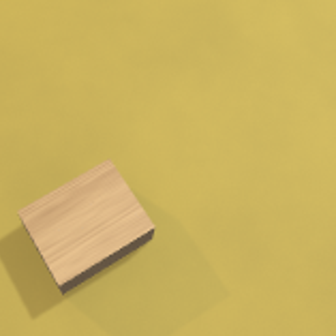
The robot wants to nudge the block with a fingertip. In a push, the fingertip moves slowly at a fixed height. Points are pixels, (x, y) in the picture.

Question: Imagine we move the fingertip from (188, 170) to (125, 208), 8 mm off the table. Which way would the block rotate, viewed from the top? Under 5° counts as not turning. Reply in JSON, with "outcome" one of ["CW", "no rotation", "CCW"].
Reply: {"outcome": "no rotation"}
